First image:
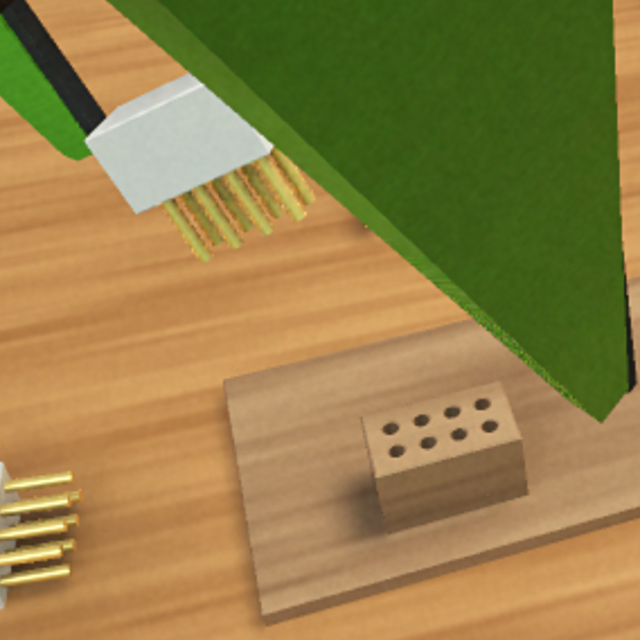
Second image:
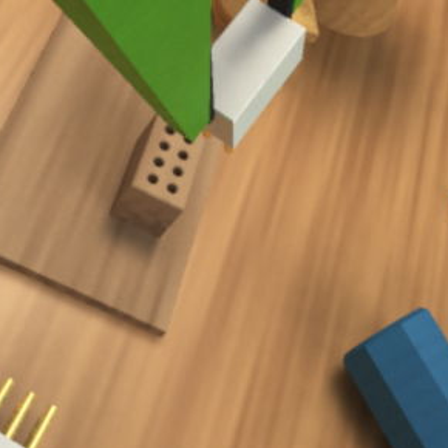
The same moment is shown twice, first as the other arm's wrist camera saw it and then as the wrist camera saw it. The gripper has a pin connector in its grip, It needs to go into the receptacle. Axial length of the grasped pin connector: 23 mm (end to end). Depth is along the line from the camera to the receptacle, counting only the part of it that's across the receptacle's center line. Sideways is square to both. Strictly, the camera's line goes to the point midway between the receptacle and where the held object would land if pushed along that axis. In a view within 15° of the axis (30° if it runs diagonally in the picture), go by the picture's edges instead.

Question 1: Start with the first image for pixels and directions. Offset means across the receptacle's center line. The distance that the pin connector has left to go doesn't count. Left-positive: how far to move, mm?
-19.7 mm
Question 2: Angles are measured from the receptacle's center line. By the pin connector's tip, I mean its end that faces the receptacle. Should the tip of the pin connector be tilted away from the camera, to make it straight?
Yes
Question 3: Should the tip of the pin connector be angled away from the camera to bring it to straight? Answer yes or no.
yes
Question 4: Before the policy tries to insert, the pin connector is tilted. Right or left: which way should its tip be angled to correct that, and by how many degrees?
Left, 20 degrees
